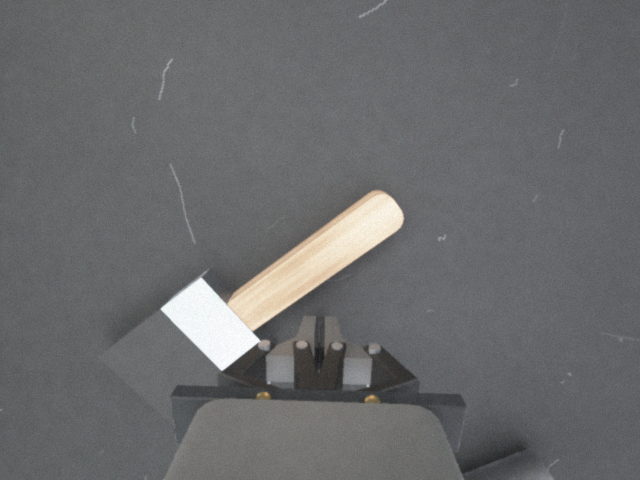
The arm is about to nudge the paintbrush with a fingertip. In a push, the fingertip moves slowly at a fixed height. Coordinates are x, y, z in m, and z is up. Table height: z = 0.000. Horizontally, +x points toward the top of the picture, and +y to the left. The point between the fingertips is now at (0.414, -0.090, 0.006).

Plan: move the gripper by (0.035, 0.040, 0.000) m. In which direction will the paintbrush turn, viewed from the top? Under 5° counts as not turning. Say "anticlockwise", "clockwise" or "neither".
anticlockwise

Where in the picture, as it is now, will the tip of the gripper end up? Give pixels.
(234, 260)

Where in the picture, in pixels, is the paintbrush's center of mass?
(231, 319)

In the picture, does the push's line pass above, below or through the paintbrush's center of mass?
Above it

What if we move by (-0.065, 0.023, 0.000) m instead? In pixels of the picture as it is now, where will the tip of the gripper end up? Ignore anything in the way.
(277, 430)

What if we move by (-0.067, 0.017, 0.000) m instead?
(288, 434)
